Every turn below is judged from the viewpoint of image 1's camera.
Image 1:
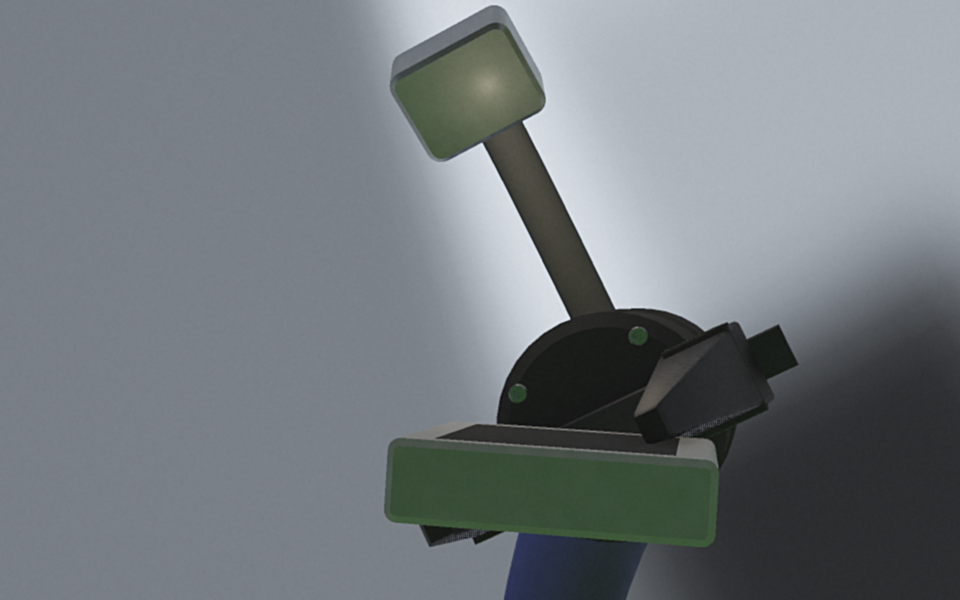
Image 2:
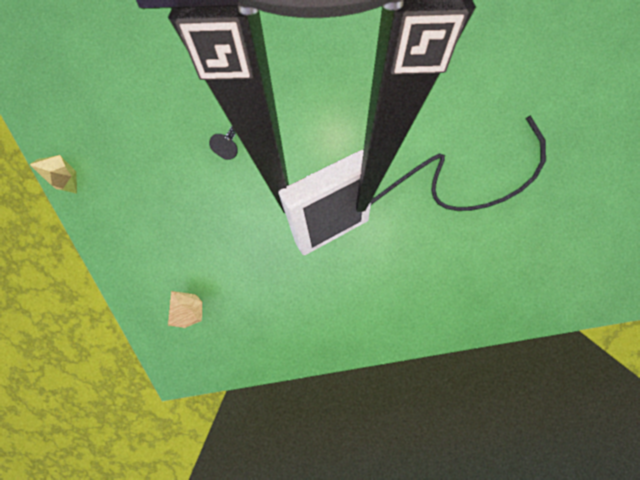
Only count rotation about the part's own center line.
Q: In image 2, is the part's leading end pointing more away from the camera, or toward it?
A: away

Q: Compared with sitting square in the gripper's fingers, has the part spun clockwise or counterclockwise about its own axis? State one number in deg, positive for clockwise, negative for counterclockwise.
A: 29
